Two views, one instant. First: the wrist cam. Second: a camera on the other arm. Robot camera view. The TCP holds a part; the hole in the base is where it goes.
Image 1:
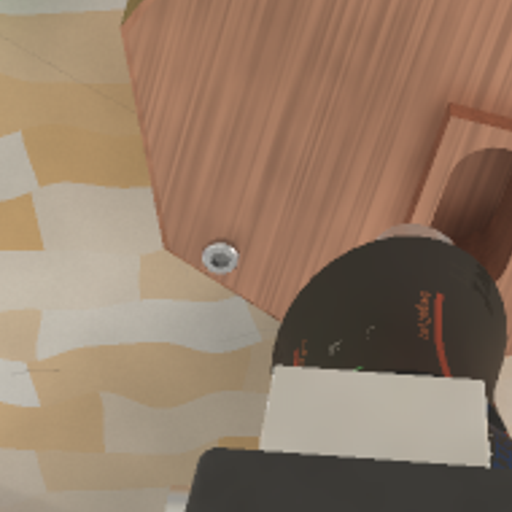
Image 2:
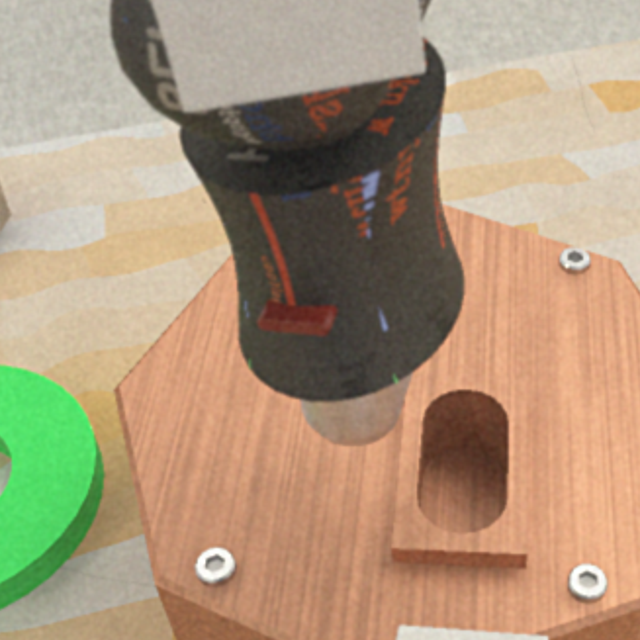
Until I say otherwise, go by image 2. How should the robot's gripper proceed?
Tilt the part's tail end 4.9° right and 5.1° toward the camera, pivoting on its tip. Turn it 9.3° counterclockwise, as seen from its tail end. Shift the part 14 mm right and 1 mm away from the camera. Then guide it straight in.
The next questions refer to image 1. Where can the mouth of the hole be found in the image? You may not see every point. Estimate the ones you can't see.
(478, 223)
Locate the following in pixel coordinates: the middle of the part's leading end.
(391, 292)
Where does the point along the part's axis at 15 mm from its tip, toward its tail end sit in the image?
(388, 350)
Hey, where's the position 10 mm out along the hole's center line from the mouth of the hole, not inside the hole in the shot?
(483, 260)
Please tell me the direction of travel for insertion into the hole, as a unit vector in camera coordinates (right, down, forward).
[-0.02, -0.48, 0.88]
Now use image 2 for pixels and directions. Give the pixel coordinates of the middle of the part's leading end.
(368, 384)
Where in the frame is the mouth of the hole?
(464, 457)
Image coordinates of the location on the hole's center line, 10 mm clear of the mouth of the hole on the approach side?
(465, 418)
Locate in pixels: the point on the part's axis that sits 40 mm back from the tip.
(324, 147)
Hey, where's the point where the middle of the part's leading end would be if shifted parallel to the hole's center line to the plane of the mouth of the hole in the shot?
(374, 465)
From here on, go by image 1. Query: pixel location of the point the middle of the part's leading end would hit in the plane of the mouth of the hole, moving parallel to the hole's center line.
(387, 213)
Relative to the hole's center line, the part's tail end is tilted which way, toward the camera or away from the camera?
Toward
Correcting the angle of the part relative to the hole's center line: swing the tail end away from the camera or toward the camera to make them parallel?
Away
